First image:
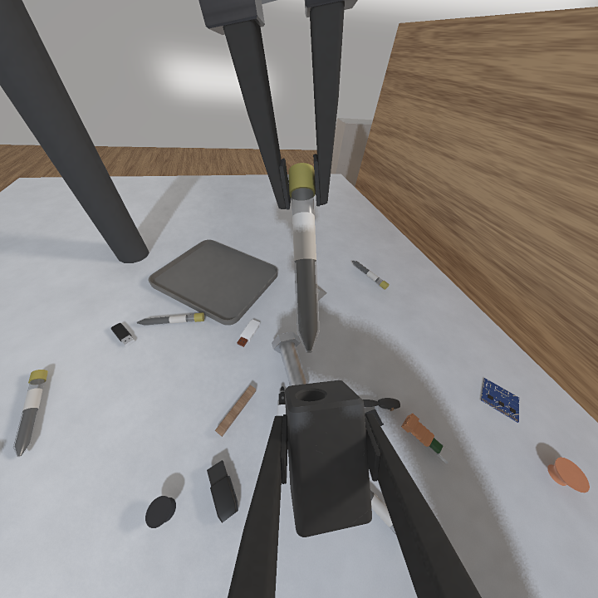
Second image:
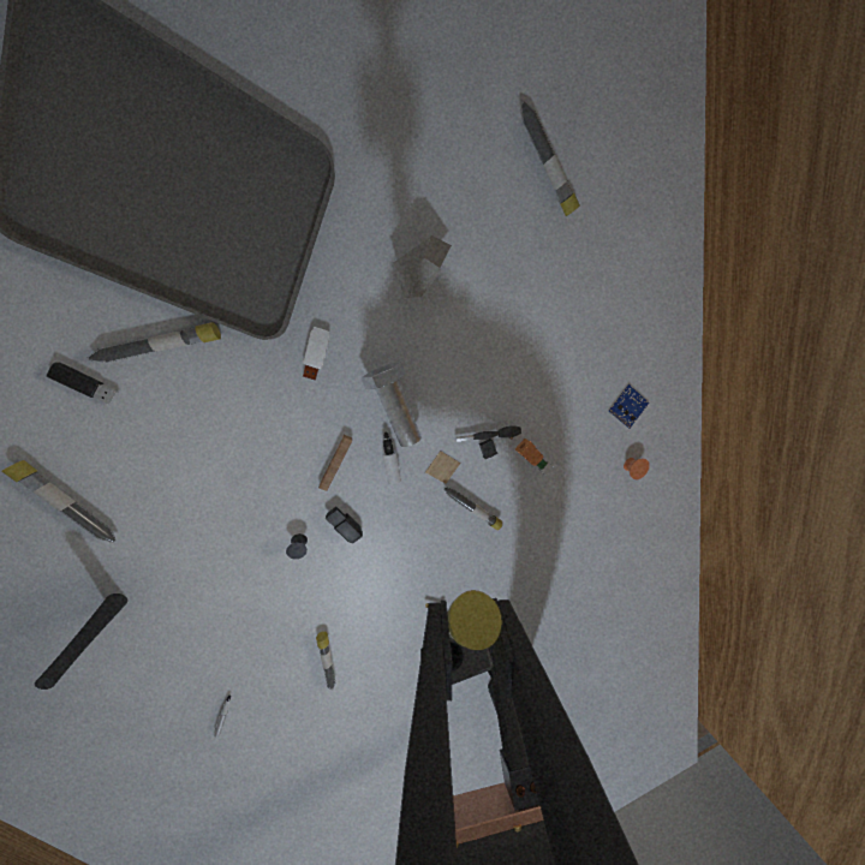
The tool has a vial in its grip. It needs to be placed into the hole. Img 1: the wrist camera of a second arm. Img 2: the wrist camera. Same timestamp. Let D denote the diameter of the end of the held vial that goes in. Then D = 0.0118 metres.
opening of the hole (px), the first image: (311, 394)
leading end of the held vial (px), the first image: (309, 352)
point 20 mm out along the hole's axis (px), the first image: (308, 349)
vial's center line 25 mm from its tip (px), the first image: (307, 304)
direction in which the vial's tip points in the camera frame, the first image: [0.04, 1.00, -0.04]
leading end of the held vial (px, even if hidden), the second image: (450, 624)
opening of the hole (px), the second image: (452, 656)
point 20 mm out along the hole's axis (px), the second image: (454, 659)
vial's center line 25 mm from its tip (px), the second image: (454, 623)
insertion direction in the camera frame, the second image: [0.00, 0.53, 0.85]
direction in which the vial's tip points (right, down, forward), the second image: [-0.02, 0.54, 0.84]
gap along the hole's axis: 15.8 mm
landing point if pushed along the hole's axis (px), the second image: (448, 624)
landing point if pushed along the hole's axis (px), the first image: (311, 382)

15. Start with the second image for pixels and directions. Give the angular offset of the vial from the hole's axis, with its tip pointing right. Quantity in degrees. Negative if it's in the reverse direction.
-1

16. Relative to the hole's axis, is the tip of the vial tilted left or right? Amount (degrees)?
left, 1°

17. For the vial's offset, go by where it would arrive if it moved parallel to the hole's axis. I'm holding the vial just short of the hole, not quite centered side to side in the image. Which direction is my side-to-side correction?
Rightward.

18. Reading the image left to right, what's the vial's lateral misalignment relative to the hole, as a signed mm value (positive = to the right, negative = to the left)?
-1.3 mm

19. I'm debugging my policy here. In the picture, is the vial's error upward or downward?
Upward

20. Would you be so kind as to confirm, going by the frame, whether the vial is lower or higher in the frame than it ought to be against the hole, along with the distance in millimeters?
Higher, 14.8 mm
